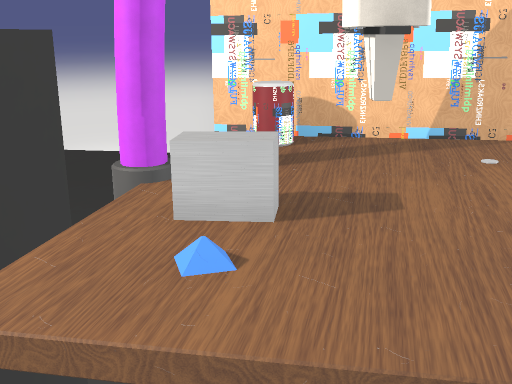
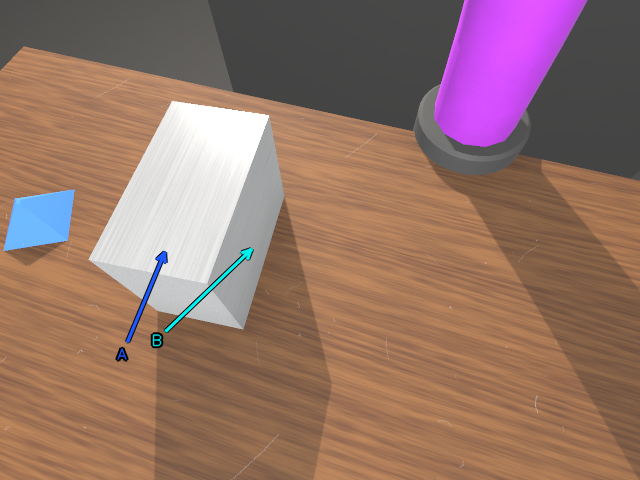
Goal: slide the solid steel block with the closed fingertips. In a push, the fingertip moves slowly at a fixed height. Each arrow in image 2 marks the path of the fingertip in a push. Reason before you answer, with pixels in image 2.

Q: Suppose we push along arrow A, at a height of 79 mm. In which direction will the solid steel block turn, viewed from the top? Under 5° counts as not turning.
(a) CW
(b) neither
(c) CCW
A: Center of mass: [209, 220]
Path: [127, 341] to [164, 253]
The line of the push goes through the center of mass.
That leaves almost no lever to turn it.
Answer: b
